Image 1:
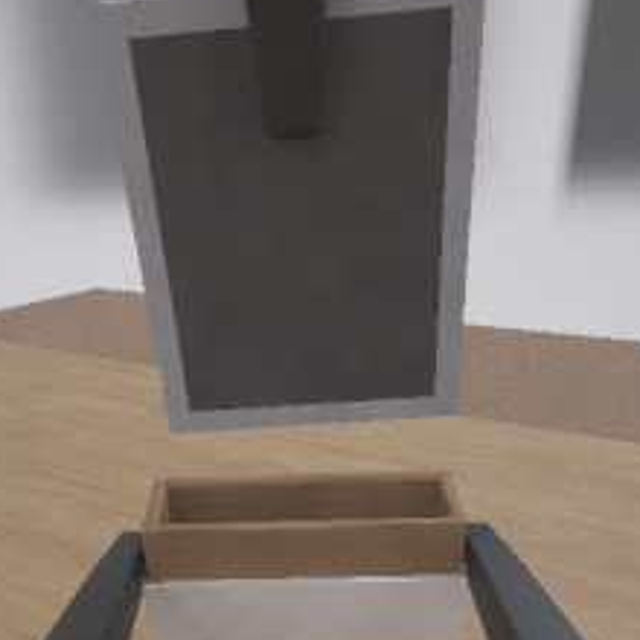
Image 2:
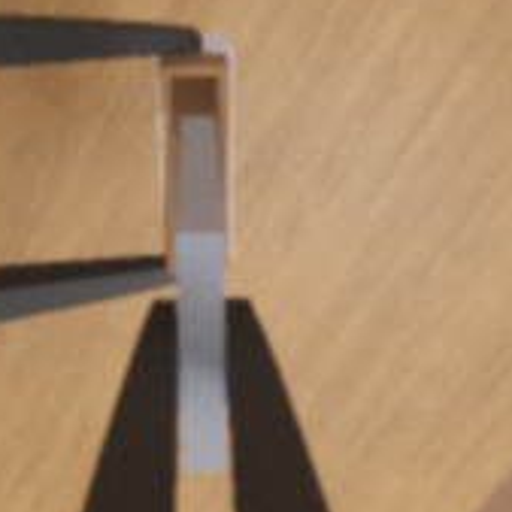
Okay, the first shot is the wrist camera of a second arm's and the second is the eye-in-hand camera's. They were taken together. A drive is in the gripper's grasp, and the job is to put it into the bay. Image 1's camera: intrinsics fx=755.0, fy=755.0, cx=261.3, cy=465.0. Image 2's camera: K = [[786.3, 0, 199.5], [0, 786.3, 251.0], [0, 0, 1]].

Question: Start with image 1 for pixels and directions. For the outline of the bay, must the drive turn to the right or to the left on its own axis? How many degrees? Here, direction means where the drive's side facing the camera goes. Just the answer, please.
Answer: 0 deg

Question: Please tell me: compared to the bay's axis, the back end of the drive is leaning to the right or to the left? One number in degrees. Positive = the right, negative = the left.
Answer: -2

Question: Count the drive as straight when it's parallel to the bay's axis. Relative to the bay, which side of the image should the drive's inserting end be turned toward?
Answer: Left

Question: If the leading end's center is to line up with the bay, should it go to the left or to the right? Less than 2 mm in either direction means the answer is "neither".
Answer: left

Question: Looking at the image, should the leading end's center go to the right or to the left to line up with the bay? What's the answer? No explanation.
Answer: left
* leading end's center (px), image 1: (311, 413)
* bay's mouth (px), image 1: (301, 498)
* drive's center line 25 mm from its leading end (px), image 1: (304, 304)
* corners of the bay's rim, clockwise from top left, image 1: (165, 484), (438, 476), (449, 514), (157, 522)
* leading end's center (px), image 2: (199, 213)
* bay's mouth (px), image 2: (196, 175)
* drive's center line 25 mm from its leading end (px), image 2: (200, 249)
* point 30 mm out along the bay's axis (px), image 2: (198, 215)
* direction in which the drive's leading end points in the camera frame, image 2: [-0.01, -0.44, 0.90]
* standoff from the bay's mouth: 22.6 mm
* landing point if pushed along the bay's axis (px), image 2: (198, 183)
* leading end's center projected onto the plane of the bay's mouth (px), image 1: (313, 497)

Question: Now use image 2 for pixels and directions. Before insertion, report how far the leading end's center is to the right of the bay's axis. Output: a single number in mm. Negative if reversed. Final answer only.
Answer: 0.4

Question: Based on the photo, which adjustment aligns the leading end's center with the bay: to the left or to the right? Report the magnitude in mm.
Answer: 0.4 mm left
